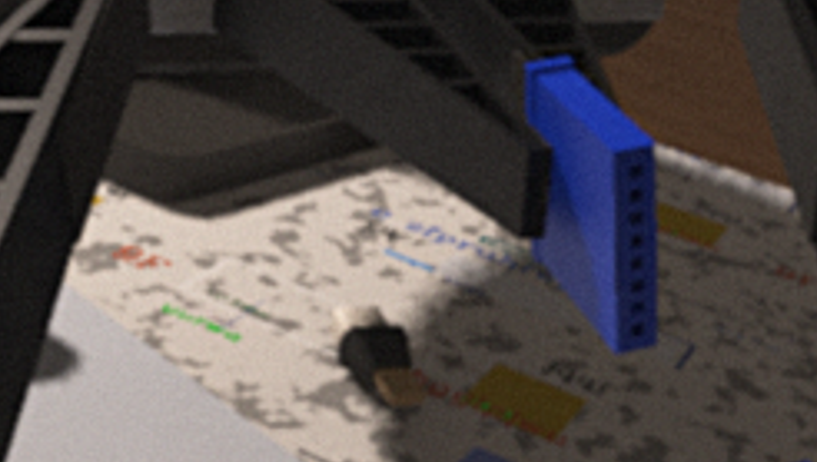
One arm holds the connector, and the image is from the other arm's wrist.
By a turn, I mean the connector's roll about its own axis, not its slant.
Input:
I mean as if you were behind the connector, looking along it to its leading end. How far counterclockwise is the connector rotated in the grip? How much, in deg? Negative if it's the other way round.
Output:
-8
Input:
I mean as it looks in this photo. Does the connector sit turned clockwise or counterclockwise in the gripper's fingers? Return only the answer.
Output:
counterclockwise
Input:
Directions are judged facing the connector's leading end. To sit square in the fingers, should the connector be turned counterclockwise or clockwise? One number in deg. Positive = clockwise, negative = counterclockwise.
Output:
+8
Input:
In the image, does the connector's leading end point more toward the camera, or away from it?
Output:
toward
